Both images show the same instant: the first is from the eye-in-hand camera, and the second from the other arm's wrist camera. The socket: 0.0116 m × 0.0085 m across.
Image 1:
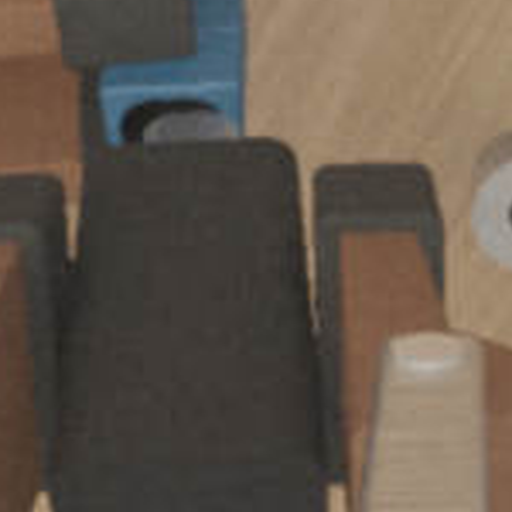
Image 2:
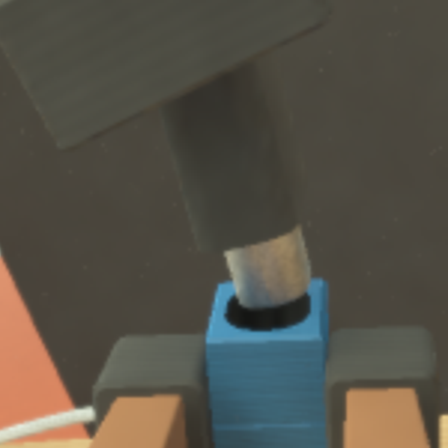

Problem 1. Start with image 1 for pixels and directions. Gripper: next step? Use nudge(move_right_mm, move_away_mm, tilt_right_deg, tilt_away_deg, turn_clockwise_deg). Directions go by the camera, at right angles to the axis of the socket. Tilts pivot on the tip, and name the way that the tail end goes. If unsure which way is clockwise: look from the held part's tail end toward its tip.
nudge(-2.0, -0.5, -1, 12, -1)
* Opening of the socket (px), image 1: (173, 128)
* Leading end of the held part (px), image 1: (191, 140)
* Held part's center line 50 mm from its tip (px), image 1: (189, 455)
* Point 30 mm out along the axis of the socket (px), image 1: (158, 343)
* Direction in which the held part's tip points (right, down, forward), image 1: [-0.05, -0.56, 0.83]
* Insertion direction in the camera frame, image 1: [-0.01, -0.71, 0.70]
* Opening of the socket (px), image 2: (268, 307)
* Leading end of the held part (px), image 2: (276, 289)
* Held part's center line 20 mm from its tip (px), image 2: (225, 100)
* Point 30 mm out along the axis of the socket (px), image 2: (251, 10)
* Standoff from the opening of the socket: 1 mm
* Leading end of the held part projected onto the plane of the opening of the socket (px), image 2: (277, 299)
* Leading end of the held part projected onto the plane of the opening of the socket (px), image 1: (192, 133)

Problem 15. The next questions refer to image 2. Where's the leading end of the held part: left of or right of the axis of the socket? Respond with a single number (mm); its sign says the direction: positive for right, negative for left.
1

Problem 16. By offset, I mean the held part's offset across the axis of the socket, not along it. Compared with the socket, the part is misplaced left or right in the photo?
Right

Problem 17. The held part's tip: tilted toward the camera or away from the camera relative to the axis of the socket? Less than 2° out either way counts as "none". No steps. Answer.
Toward
